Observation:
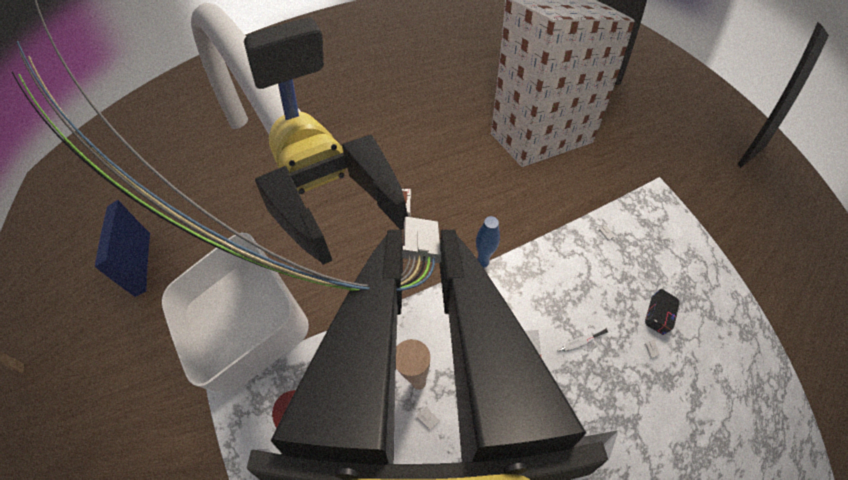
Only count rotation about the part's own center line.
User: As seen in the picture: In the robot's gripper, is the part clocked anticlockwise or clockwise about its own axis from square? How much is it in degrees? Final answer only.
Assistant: clockwise, 12°
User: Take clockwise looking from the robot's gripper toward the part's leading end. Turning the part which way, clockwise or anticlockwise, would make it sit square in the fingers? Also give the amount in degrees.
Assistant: anticlockwise, 12°
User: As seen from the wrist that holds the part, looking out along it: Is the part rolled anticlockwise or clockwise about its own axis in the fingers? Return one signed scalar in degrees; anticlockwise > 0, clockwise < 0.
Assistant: -12
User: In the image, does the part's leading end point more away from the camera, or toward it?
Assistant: away
